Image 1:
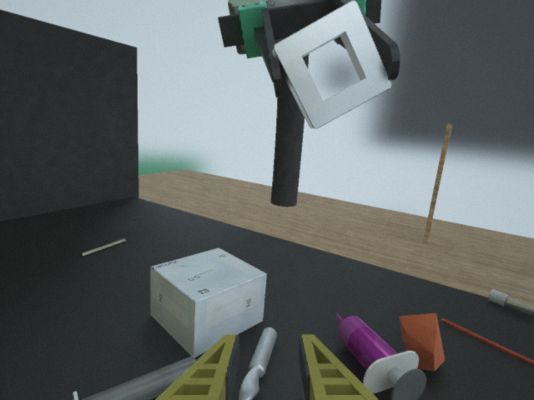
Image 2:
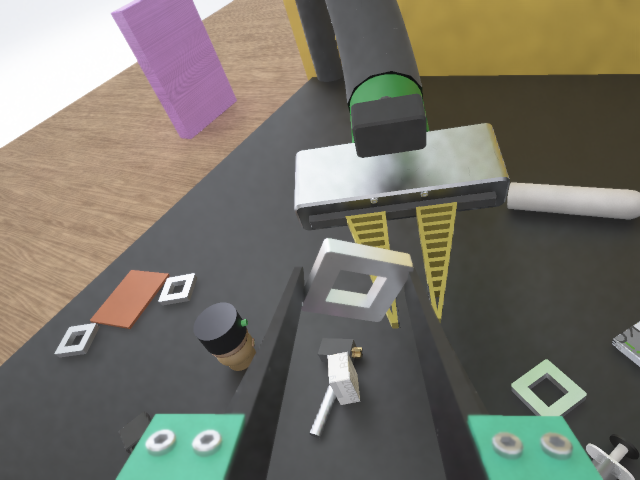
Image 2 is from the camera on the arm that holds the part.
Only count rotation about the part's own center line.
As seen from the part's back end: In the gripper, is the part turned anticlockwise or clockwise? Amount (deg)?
Clockwise, 20 degrees
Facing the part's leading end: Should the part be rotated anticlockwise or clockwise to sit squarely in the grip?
Clockwise
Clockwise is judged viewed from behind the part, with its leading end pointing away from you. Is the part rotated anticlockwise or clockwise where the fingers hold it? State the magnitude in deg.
Clockwise, 20 degrees
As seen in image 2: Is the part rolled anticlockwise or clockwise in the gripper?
Clockwise
